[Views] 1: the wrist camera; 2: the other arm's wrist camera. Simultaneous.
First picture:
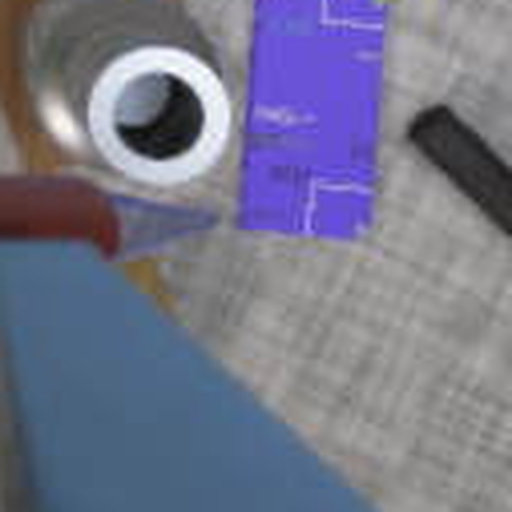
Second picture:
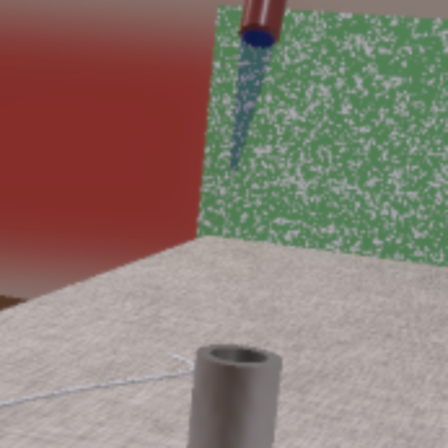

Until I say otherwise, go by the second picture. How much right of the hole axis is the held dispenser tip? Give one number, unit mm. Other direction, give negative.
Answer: -5.6
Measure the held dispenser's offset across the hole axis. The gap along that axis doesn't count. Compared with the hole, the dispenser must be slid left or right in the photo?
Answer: Right
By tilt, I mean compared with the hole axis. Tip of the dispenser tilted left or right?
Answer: Left
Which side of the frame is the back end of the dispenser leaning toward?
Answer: Right
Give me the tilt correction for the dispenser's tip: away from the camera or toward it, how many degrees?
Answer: Away from the camera, 31°
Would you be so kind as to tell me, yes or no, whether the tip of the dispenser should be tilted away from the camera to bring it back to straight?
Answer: Yes
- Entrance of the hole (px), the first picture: (158, 116)
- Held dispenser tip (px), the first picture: (212, 221)
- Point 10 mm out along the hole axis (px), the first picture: (169, 126)
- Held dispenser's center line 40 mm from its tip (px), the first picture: (43, 231)
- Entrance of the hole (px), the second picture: (239, 355)
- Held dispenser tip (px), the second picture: (232, 169)
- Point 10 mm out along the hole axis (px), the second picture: (243, 313)
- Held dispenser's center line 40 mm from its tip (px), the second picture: (262, 18)
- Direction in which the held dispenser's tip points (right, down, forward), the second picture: [-0.20, 0.92, -0.33]
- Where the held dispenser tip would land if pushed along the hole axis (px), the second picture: (215, 353)
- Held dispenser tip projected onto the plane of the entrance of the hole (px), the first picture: (155, 153)
